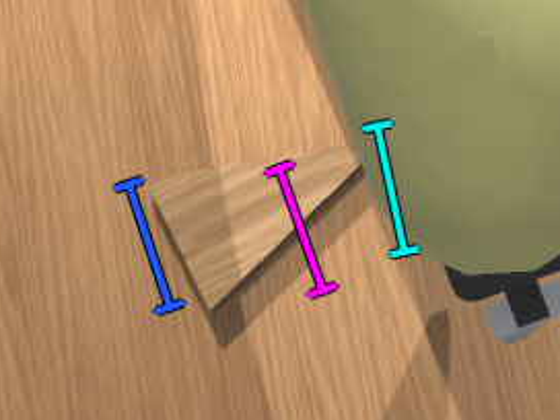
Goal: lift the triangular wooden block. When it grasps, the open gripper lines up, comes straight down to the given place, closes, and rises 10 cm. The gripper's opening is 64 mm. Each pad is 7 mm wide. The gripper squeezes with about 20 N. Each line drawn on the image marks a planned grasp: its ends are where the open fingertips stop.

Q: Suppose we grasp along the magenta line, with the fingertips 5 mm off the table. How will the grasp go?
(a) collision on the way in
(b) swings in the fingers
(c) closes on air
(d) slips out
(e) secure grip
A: a
